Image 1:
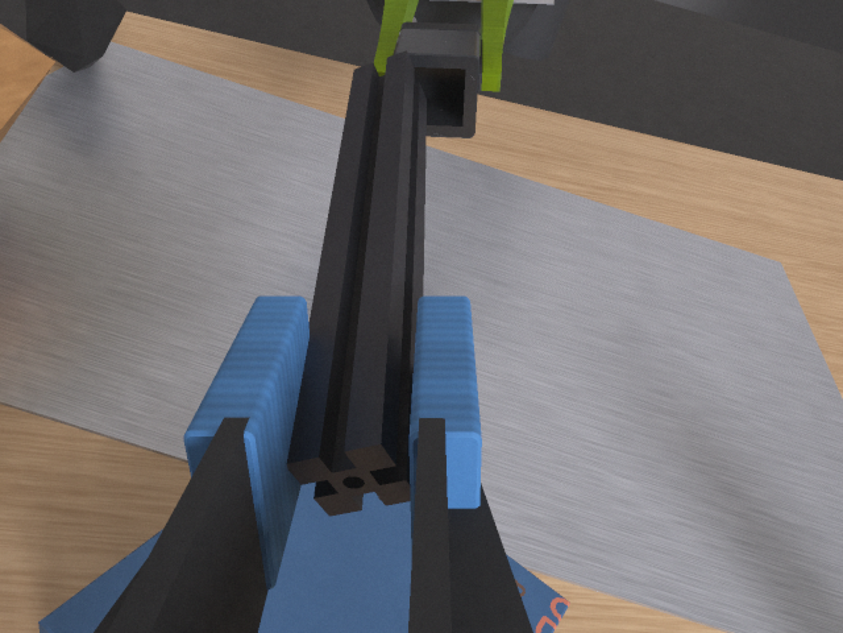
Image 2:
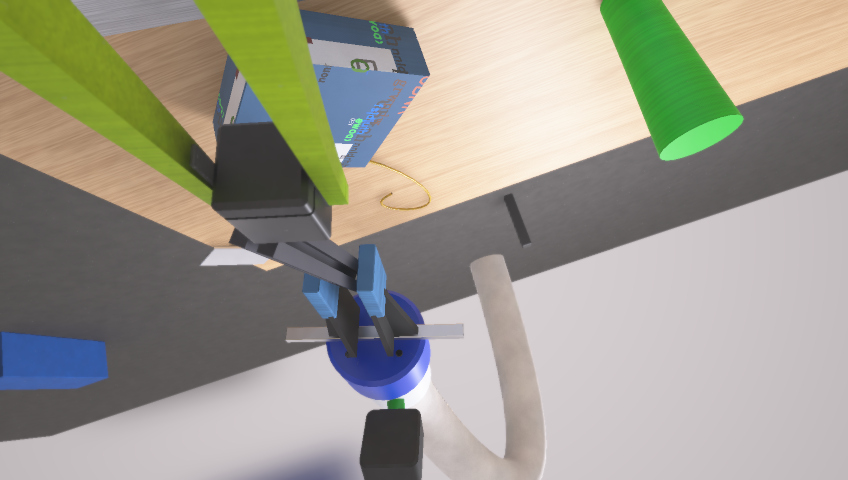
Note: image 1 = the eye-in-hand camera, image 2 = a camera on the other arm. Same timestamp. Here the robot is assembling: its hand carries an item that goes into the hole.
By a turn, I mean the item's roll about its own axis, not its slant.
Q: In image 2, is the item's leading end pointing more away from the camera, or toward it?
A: Toward
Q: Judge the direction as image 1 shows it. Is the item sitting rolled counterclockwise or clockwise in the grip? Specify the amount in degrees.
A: 20° counterclockwise
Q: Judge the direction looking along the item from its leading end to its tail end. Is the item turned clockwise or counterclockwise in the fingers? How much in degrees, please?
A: 20° clockwise
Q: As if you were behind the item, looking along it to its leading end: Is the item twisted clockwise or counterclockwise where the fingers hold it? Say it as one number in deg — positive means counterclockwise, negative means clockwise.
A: 20
